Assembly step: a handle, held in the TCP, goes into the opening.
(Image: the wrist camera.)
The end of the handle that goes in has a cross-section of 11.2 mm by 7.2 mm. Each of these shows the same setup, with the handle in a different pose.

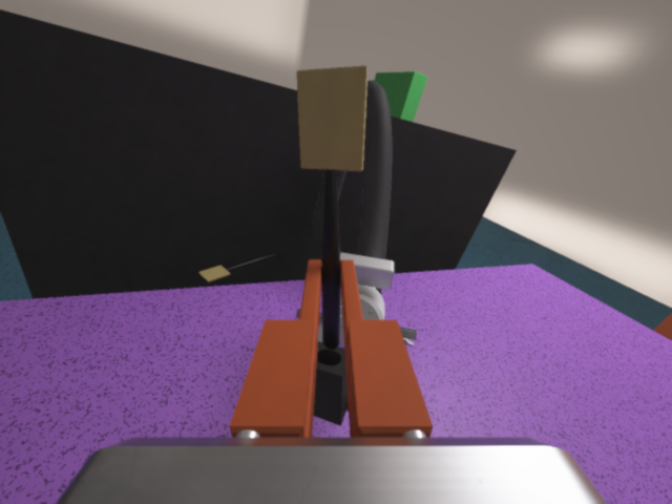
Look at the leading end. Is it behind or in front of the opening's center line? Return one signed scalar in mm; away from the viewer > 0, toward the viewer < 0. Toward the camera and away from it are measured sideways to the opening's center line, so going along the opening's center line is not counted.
5
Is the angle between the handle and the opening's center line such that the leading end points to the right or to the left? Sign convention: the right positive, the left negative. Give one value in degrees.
0
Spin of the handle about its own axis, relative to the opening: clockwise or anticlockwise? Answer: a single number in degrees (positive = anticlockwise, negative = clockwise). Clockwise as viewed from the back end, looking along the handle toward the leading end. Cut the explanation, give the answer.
1
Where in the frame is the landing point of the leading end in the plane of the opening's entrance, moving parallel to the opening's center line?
[331, 351]
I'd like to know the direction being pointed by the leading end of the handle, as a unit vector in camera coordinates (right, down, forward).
[0.00, 0.91, 0.42]

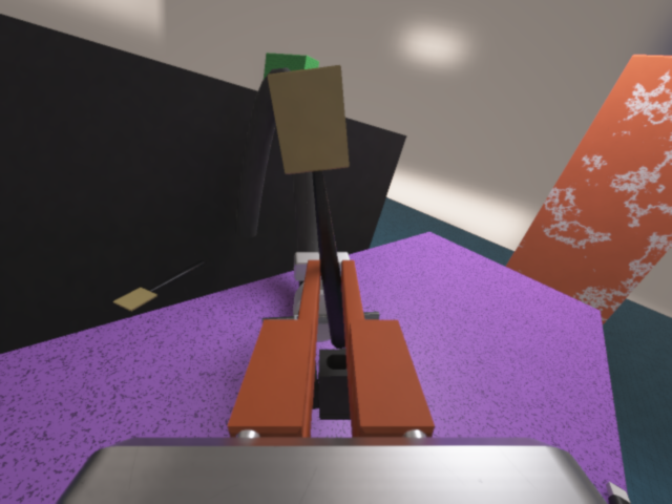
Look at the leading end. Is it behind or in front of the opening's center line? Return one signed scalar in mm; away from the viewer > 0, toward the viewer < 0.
3
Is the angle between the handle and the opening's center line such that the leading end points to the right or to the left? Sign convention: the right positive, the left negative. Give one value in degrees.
6
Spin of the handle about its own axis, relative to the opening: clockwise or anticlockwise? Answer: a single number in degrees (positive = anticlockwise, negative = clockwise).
0
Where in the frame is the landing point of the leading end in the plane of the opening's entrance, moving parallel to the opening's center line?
[339, 357]
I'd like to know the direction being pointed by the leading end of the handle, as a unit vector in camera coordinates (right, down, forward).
[0.11, 0.90, 0.42]

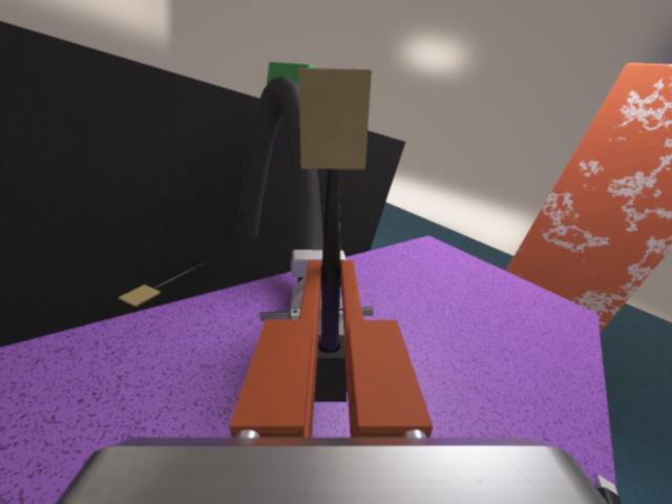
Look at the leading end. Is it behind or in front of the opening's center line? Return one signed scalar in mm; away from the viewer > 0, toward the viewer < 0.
-12
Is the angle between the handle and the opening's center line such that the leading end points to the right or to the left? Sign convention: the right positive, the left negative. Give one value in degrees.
-1
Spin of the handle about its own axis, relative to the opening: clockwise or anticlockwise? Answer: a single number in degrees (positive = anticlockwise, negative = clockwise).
1
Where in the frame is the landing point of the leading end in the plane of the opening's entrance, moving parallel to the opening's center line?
[329, 359]
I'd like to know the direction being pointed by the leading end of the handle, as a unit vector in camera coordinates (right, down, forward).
[-0.02, 0.92, 0.40]

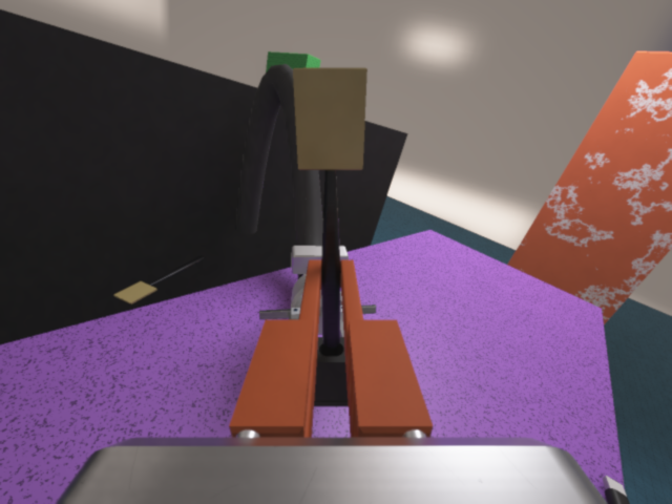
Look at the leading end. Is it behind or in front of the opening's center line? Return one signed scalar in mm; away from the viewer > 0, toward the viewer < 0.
-2
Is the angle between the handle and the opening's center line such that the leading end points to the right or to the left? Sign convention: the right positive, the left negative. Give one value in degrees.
0
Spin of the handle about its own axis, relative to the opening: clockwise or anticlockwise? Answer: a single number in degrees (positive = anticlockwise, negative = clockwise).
0
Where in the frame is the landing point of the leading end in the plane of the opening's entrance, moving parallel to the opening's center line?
[331, 351]
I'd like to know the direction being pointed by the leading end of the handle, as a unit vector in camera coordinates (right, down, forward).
[0.00, 0.91, 0.42]

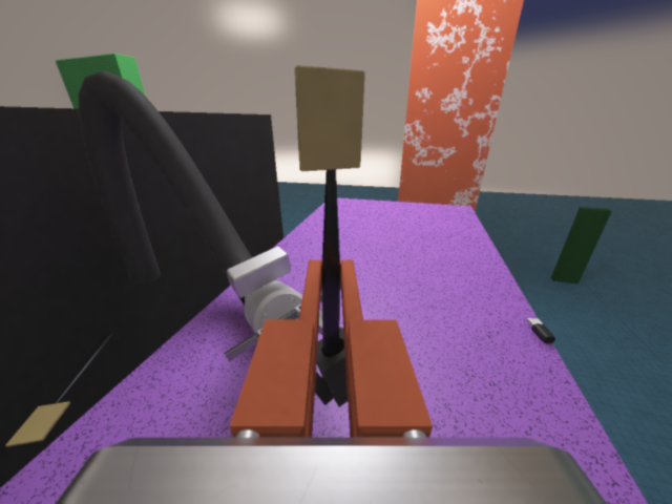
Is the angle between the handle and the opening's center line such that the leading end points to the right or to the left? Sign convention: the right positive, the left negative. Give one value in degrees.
-15
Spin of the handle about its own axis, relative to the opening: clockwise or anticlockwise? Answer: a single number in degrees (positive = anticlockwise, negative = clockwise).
-6
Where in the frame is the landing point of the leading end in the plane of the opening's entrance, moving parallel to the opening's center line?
[331, 347]
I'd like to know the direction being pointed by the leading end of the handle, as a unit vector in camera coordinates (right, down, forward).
[0.00, 0.91, 0.42]

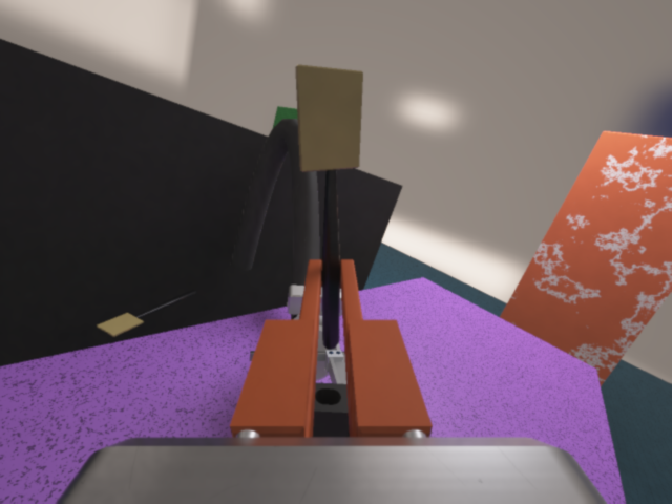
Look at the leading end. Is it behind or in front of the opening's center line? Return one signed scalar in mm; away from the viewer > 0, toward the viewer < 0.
12
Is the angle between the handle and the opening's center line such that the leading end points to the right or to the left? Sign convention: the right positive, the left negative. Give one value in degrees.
3
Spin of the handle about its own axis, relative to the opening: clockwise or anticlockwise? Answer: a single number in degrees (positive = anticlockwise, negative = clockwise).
28
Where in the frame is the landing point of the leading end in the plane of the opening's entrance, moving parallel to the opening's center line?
[328, 381]
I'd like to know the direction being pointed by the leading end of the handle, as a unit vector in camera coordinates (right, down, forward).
[0.00, 0.91, 0.42]
